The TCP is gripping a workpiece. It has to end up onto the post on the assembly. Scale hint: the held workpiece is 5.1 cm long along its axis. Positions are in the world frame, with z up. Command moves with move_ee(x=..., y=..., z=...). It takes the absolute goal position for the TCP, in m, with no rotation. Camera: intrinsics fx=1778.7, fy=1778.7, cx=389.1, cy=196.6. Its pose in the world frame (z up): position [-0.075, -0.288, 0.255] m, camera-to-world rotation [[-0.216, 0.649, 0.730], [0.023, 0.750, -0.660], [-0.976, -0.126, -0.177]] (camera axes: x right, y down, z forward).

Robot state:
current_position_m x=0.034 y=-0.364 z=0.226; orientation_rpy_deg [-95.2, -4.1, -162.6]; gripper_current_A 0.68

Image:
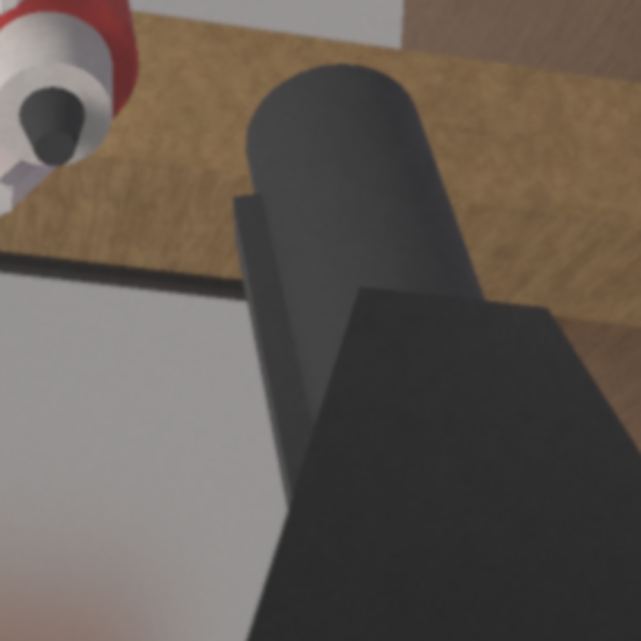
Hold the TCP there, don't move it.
move_ee(x=0.034, y=-0.364, z=0.226)

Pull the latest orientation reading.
[-95.2, -4.1, -162.6]
